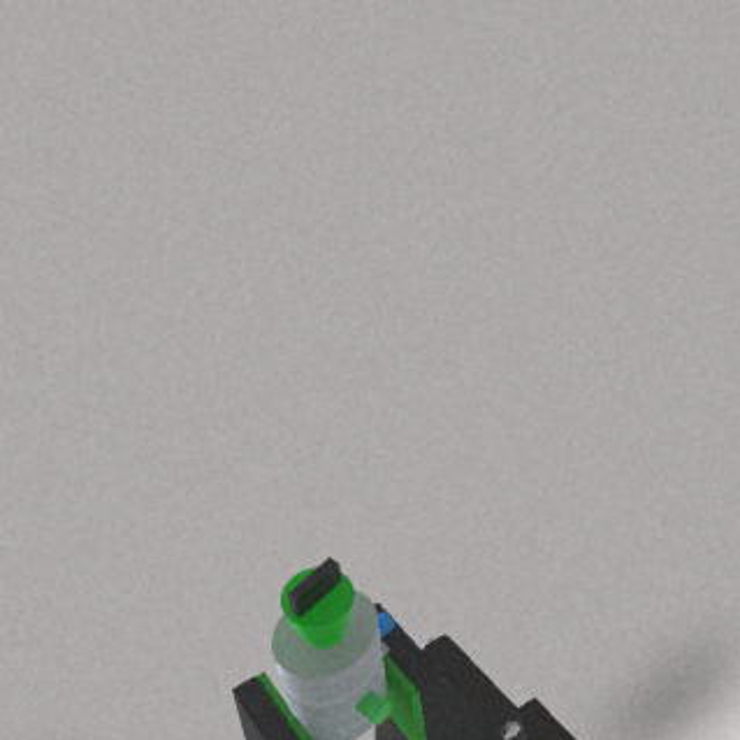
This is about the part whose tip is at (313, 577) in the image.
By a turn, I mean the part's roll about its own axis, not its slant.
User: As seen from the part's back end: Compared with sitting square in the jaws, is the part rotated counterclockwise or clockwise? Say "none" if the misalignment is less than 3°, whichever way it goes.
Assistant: Clockwise

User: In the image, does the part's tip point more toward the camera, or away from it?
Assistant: Toward

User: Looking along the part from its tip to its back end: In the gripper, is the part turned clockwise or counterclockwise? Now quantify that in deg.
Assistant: 13.6° counterclockwise

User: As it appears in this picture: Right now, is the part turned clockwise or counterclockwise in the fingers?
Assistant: Counterclockwise

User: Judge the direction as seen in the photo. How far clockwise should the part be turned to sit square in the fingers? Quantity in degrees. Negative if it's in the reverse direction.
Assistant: +13.6
